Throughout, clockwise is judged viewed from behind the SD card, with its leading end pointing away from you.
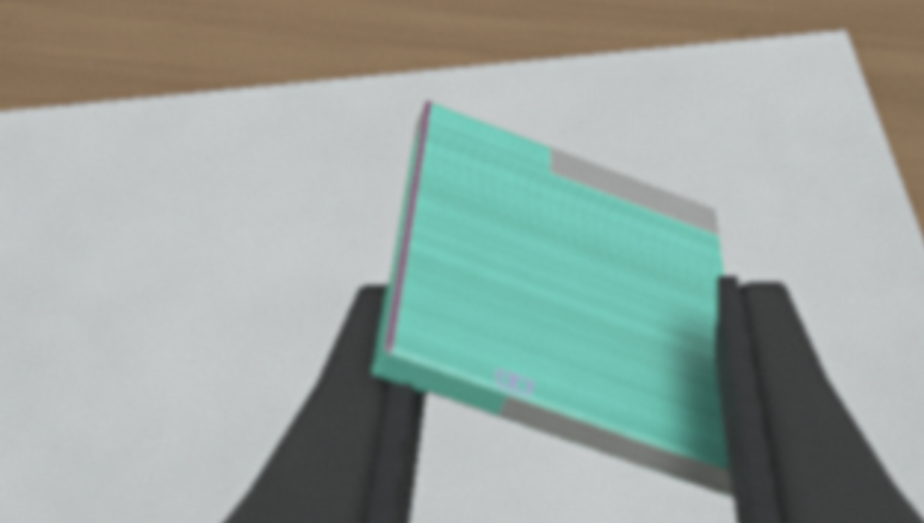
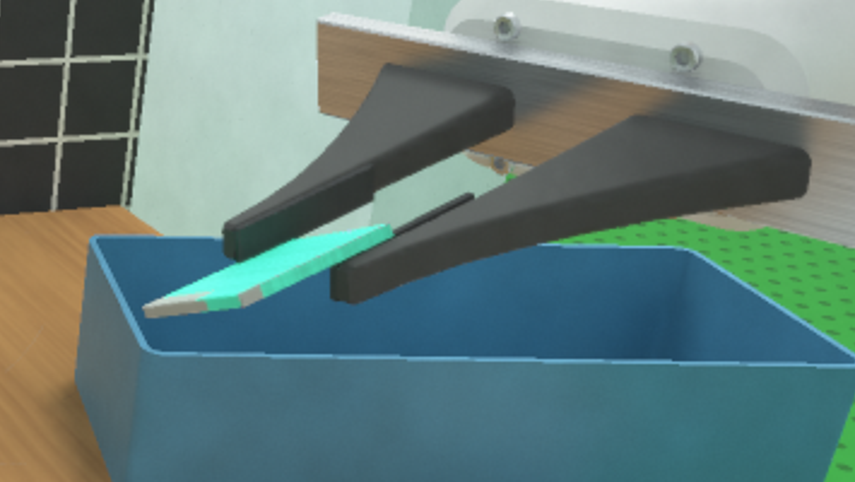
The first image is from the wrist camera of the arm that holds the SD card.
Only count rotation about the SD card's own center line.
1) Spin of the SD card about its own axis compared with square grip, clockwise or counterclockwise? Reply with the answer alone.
Clockwise
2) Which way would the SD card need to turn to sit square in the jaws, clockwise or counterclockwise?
Counterclockwise
